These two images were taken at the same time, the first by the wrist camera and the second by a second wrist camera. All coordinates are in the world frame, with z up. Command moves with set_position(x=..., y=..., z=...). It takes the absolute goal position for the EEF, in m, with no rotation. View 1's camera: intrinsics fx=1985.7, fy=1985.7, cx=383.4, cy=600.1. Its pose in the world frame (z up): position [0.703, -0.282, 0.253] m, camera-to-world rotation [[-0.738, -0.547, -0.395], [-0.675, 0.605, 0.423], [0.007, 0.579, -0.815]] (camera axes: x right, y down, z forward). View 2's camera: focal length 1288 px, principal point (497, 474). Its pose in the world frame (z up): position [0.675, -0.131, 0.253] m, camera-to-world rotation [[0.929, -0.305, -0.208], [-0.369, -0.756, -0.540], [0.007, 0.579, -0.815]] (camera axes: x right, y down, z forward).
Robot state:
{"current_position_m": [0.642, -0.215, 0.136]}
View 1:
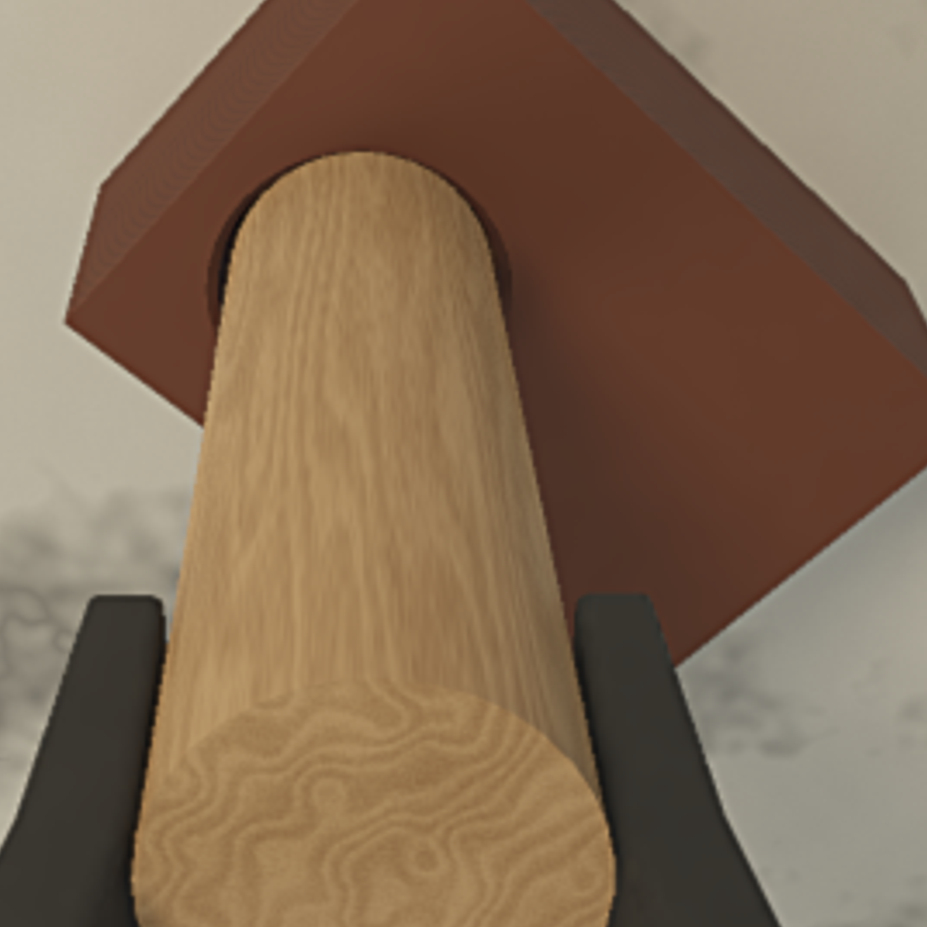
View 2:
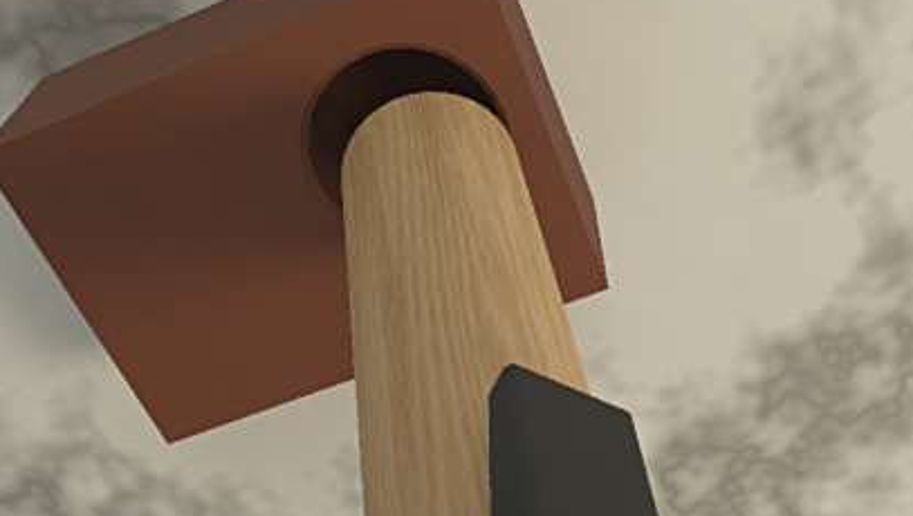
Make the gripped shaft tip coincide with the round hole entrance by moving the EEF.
set_position(x=0.639, y=-0.211, z=0.129)
